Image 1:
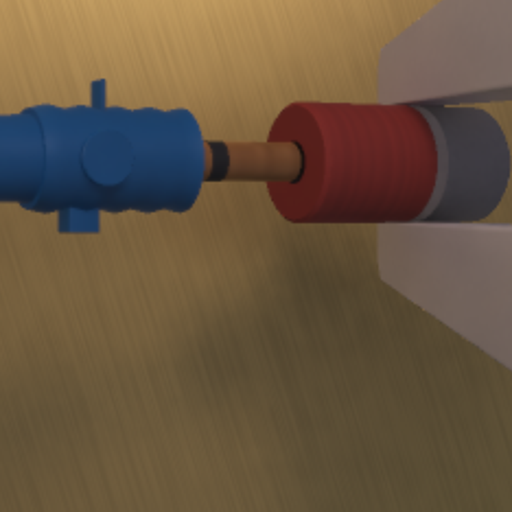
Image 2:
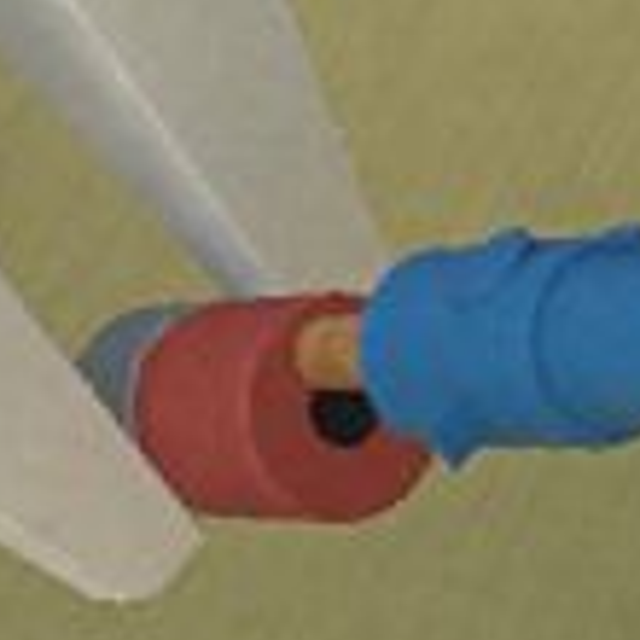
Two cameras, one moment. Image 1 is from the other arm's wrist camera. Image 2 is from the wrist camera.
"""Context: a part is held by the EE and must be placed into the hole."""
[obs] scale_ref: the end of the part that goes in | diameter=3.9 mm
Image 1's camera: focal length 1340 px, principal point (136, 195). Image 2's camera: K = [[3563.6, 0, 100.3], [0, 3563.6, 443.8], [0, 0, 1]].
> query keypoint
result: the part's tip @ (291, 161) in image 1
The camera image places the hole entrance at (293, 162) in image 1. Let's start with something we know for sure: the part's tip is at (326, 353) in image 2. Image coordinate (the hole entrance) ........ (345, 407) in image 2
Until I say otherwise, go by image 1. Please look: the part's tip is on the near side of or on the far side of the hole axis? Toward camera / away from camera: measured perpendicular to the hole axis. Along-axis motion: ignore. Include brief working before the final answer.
Image 1: leading end at (291, 161), hole at (293, 162)
Image 2: leading end at (326, 353), hole at (345, 407)
Let g be the gap along the axis, d the offset away from image 1's camera, and s the offset downward in image 1
s ≈ 0.0 mm
In image 1 it looks 0.3 mm out along the axis: 0.85 g + 0.53 d = 0.3
In image 2 it looks -2.9 mm across the axis (down is positive): 0.76 d - 0.66 s = -2.9
Solving: g = 2.7 mm, d = -3.8 mm
=> Near side
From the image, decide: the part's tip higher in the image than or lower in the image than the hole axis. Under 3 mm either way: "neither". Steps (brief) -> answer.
Leading end at (291, 161), hole at (293, 162)
Gap along the axis ≈ 2.7 mm
Pushed straight in, it lands at (314, 162)
Its miss has a component of 0.5 px toward the top of the picture
Scale that way ≈ 9.95 px/mm
Offset = 0.5 / 9.95 = 0.1 mm
=> neither
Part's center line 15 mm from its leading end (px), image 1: (154, 160)
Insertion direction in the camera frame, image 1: [0.90, 0.00, 0.43]
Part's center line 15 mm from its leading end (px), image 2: (473, 347)
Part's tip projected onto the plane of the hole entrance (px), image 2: (302, 354)
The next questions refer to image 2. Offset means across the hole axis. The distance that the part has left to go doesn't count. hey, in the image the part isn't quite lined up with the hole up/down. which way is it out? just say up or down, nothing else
up
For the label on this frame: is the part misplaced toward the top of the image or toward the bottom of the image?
Top
